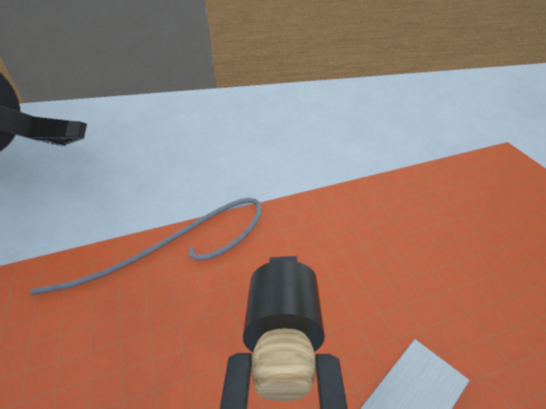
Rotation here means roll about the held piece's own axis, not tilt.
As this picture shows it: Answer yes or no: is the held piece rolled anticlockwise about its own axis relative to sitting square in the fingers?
yes

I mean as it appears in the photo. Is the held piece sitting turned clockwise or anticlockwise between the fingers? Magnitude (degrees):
anticlockwise, 4°

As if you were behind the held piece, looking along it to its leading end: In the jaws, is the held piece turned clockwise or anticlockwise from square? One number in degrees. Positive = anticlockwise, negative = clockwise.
4
